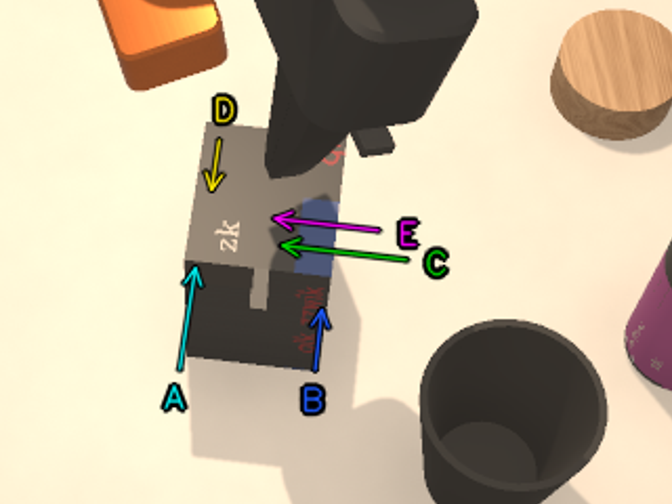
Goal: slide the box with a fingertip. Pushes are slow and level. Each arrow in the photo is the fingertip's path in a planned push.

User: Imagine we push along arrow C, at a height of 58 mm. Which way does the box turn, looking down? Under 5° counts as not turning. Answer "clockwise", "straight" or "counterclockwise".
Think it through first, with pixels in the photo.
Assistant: The push goes from (406, 259) to (282, 245).
In the photo, it goes mostly left.
The center of mass is at (263, 251). Projected to the push's height, it's at (264, 242).
The push's line passes through the center of mass.
Pushing left, through the center of mass, slides it with almost no turn.
Answer: straight
